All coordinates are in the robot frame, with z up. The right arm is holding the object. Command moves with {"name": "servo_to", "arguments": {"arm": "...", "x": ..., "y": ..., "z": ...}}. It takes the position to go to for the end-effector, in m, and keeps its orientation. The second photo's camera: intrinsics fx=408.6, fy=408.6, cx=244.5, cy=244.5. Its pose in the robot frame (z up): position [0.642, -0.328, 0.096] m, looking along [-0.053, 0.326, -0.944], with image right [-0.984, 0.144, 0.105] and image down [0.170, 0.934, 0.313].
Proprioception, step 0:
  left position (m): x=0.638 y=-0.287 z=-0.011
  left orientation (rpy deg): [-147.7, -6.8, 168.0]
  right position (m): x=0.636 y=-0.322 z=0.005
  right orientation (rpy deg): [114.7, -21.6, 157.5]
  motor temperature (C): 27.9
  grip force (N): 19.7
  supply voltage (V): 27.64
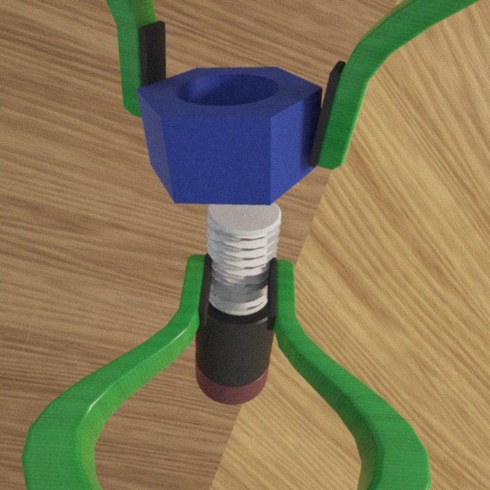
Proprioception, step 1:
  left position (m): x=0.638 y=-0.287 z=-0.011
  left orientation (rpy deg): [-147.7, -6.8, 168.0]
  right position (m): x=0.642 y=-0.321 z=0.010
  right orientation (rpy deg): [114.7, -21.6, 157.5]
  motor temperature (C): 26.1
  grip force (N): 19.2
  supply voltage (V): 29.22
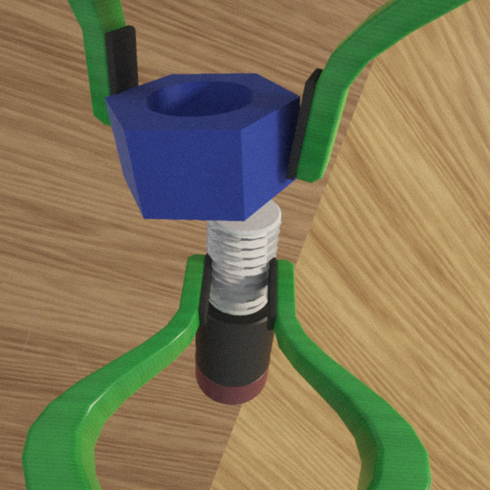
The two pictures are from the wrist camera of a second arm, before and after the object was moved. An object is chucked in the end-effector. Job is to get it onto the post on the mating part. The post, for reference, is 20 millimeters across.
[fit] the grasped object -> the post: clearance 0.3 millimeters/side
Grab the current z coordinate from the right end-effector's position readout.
0.010 m
